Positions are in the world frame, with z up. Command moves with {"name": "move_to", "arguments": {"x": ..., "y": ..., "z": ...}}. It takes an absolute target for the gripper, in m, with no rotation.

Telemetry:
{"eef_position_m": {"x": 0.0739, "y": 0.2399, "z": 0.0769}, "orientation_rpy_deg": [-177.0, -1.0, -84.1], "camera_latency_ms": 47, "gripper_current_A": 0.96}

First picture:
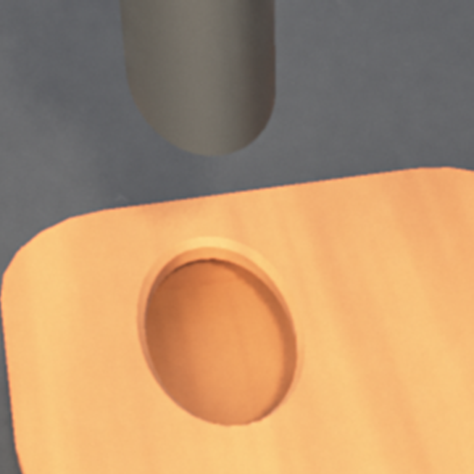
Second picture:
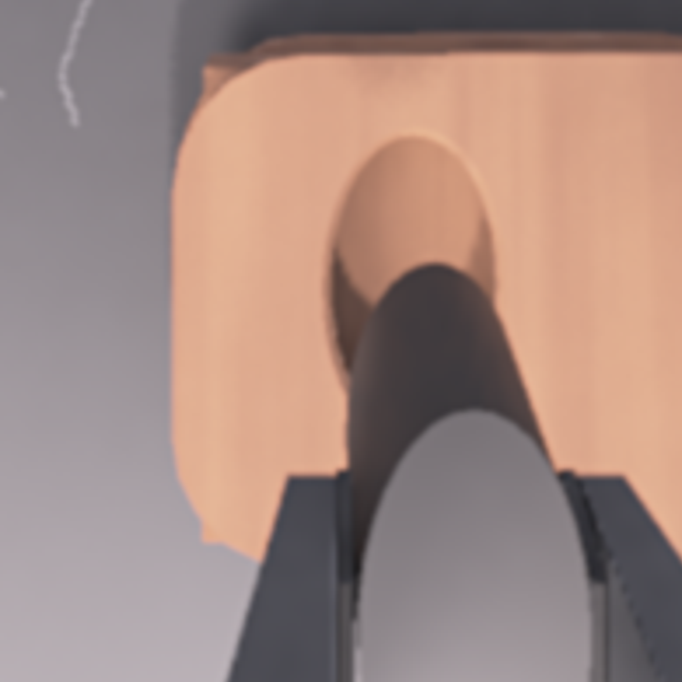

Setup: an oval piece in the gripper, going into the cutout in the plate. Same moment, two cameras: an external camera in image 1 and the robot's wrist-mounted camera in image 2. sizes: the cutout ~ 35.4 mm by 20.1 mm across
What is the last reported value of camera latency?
47 ms
